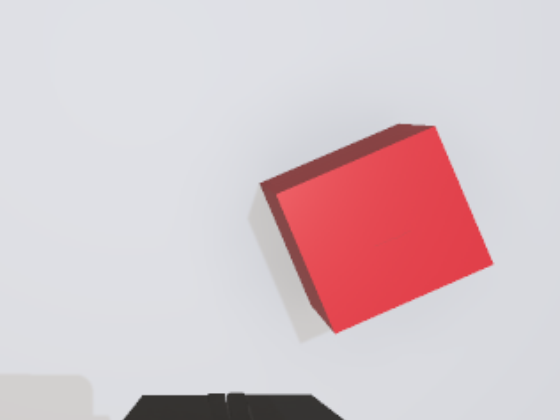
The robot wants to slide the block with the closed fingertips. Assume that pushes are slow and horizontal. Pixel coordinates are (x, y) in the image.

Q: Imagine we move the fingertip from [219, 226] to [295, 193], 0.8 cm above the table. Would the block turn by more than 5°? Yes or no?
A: Yes
